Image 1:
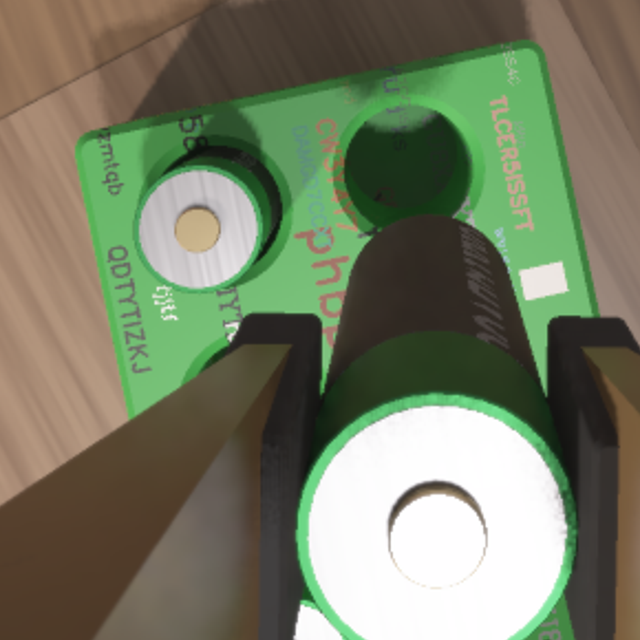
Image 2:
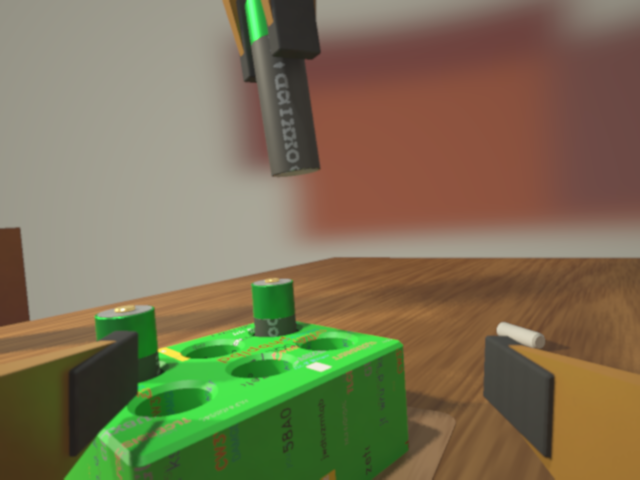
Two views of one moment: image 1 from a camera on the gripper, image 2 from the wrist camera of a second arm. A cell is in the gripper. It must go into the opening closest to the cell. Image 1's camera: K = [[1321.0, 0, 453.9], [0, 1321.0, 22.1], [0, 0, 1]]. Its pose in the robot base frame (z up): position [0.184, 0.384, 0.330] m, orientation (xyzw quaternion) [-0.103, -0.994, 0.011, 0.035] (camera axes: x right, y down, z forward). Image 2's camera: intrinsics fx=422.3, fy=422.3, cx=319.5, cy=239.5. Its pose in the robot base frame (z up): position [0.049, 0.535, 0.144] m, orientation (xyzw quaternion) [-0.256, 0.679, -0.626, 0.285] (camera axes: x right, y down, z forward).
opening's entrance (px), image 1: (409, 170)
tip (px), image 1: (429, 296)
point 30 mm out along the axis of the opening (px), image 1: (415, 186)
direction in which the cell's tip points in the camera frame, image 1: [-0.03, -0.04, 1.00]
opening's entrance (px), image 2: (326, 340)
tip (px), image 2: (296, 173)
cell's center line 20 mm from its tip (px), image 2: (289, 125)
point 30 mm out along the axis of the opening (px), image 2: (322, 273)
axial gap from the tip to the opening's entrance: 74 mm
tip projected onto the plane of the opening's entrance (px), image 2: (308, 345)
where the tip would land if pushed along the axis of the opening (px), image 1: (410, 224)
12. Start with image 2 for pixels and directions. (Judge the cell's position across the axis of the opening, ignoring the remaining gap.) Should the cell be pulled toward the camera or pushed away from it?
pushed
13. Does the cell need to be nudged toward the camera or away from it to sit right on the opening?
Away from it
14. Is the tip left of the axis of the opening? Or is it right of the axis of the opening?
left
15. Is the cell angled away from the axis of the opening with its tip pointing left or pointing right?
right
